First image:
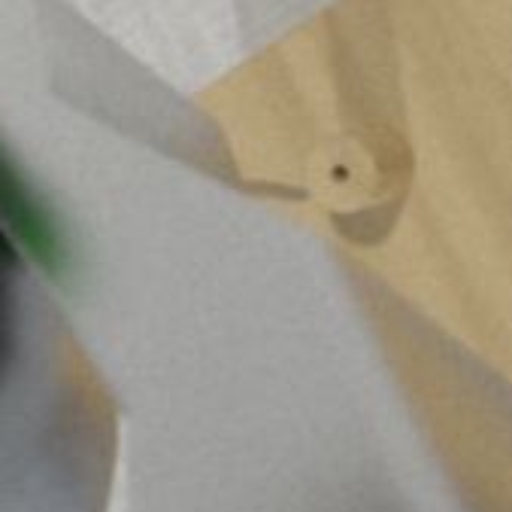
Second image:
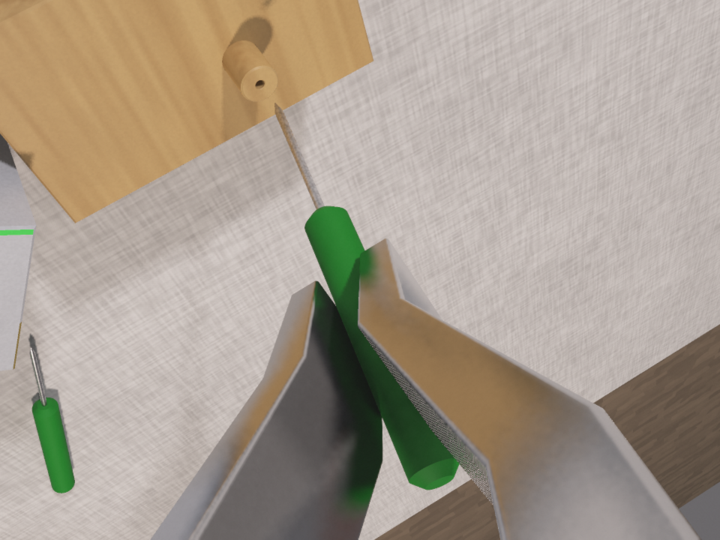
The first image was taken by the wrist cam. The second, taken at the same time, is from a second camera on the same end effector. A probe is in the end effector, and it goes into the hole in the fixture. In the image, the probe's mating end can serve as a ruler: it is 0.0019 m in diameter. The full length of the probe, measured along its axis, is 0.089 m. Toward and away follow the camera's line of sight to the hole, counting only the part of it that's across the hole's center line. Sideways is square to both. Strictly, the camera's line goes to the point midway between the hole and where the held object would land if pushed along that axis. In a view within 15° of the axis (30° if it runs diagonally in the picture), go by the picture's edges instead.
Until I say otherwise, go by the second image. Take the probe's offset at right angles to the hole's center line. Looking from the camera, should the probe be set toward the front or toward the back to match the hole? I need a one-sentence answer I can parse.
It should be set toward the back.

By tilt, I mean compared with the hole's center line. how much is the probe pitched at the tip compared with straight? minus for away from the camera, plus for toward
+5°

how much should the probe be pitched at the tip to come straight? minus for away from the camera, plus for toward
-5°

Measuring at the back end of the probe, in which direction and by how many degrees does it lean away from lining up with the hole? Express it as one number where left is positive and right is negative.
+10°

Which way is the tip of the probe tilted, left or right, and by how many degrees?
Right, 10 degrees
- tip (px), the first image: x=309, y=196
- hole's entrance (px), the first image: x=339, y=173
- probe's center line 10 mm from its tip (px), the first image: x=274, y=191
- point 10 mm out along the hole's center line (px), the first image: x=300, y=183
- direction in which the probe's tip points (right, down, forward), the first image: [0.52, 0.13, 0.84]
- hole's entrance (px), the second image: x=260, y=84
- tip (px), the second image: x=275, y=103
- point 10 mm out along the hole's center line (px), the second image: x=278, y=108
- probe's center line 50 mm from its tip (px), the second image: x=355, y=288
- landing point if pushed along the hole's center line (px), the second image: x=257, y=79
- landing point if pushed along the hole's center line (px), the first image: x=346, y=186

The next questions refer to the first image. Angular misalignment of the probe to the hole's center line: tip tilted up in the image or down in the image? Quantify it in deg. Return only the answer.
down, 8°

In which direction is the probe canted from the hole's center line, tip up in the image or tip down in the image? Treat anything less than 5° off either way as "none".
down
